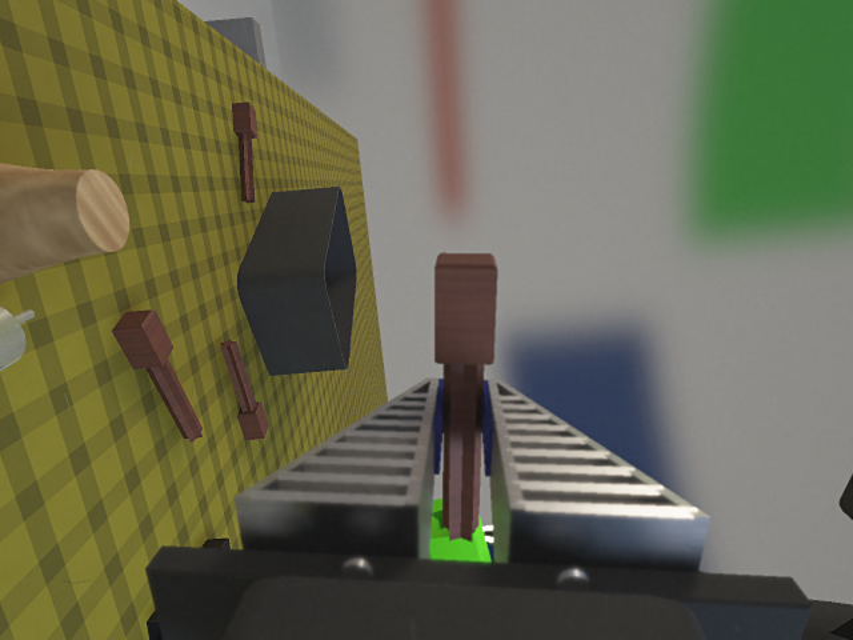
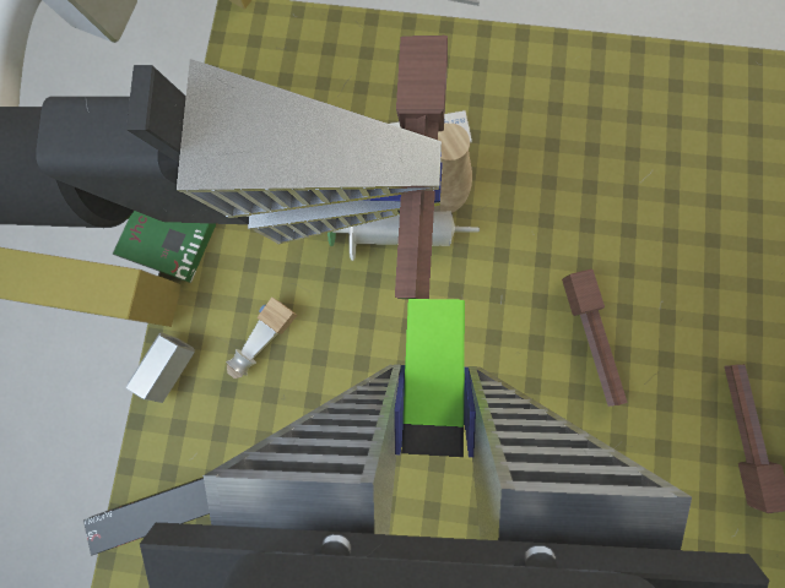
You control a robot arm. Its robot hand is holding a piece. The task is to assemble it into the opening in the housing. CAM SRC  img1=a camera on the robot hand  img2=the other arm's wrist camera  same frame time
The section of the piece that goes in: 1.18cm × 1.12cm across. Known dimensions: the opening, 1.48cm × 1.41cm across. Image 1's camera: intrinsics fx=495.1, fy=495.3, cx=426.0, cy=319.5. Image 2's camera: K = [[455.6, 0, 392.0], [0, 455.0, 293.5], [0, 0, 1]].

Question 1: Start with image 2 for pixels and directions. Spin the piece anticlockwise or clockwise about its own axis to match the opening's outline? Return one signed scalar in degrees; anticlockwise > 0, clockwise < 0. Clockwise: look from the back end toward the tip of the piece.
0
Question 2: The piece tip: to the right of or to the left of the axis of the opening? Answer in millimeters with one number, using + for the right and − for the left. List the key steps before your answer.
Tip at (410, 298), opening at (436, 307)
Gap along the axis ≈ 1.5 mm
Pushed straight in, it lands at (410, 303)
Its miss has a component of 26.3 px to the left
Scale that way ≈ 2.95 px/mm
Offset = 26.3 / 2.95 = 8.9 mm
=> -8.9
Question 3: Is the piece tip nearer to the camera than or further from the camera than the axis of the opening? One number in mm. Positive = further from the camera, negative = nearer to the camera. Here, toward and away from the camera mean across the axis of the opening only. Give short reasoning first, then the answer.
Image 2: tip at (410, 298), opening at (436, 307)
Image 1: tip at (460, 530), opening at (450, 515)
Let g be the gap along the axis, d the offset away from image 2's camera, and s the offset to the right in image 2
s ≈ -8.9 mm
In image 2 it looks 2.5 mm out along the axis: 0.96 g - 0.28 d - 0.01 s = 2.5
In image 1 it looks 2.0 mm across the axis (right is positive): -0.99 d + 0.16 s = 2.0
Solving: g = 1.5 mm, d = -3.5 mm
=> -3.5
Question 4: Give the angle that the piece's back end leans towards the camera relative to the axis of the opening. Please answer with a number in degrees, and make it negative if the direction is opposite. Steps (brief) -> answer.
Tip at (410, 298)
50 mm back along its center line: (418, 155)
If it were straight, that would be at (416, 170)
The difference has a component of 18.2 px nearer to the camera
At about 1.62 px/mm, that's 18.2 / 1.62 = 11.2 mm
Its back end leans asin(11.2 / 50) = 13° that way, so its tip points further from the camera
=> 13
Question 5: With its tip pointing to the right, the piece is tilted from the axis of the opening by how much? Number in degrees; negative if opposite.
-1
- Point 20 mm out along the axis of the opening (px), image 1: (436, 468)
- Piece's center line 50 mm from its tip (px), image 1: (463, 391)
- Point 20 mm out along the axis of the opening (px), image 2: (438, 253)
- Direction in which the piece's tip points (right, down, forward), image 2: [-0.06, 0.99, -0.08]
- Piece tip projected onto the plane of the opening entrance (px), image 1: (461, 533)
